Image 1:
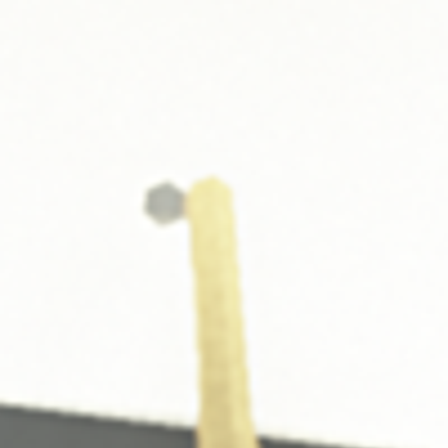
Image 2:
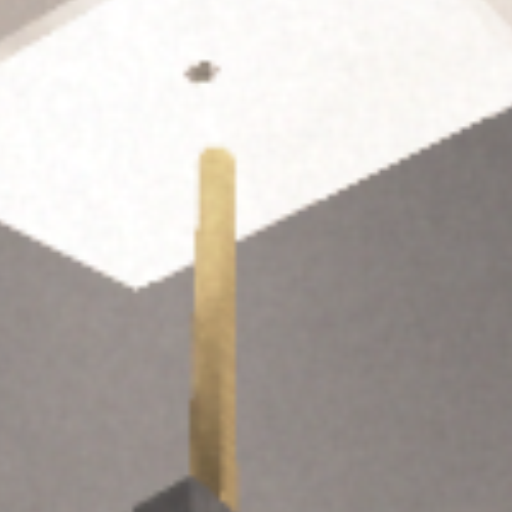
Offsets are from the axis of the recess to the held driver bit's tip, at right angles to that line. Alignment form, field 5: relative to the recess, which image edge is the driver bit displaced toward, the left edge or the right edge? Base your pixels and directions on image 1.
Right edge
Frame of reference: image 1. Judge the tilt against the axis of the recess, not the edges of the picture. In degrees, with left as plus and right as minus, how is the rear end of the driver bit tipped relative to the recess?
+7°
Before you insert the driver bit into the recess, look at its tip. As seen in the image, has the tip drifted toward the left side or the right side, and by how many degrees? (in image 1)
The right side, 7 degrees
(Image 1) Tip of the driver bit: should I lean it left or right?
Left.
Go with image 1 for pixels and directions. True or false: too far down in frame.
False
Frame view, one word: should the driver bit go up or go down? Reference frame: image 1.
down
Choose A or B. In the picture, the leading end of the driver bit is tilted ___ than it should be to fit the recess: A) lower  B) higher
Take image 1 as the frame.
B
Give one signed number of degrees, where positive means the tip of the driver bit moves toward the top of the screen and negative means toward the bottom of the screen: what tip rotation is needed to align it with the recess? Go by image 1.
-20
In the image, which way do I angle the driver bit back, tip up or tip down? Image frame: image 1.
Tip down
